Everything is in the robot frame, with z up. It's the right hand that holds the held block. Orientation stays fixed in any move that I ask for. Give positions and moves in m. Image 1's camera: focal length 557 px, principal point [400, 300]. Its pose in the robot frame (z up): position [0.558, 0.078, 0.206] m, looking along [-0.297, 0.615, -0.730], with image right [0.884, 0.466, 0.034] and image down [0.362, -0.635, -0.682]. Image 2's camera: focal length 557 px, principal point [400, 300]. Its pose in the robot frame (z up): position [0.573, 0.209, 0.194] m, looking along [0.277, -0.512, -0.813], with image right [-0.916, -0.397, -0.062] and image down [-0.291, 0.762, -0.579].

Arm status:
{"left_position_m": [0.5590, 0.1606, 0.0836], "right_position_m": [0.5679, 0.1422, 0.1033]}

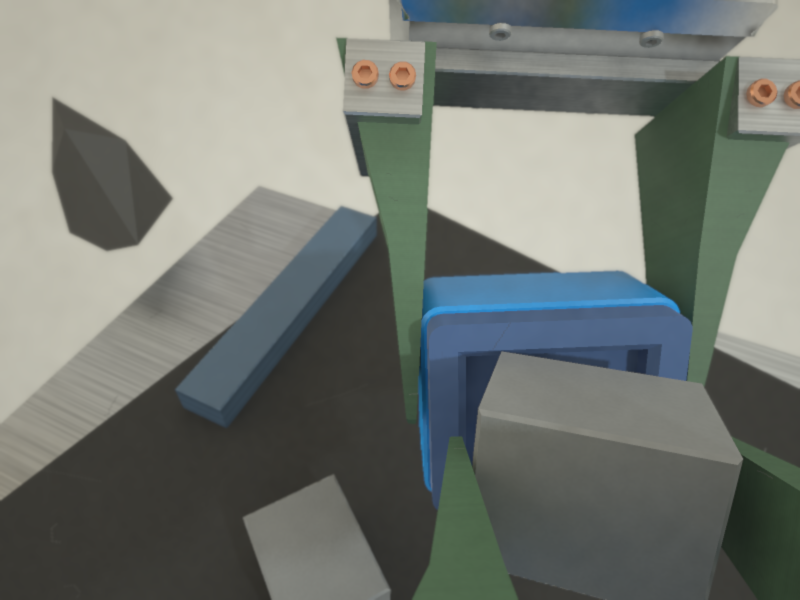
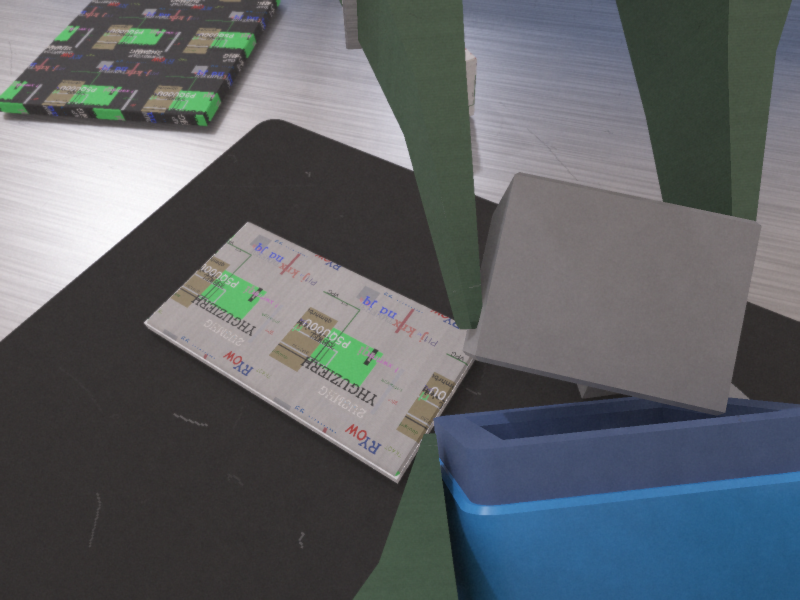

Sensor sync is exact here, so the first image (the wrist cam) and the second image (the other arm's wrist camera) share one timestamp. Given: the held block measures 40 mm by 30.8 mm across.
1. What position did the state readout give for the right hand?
[0.5679, 0.1422, 0.1033]
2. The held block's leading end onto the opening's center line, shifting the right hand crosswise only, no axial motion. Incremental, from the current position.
[-0.0037, -0.0026, -0.0011]
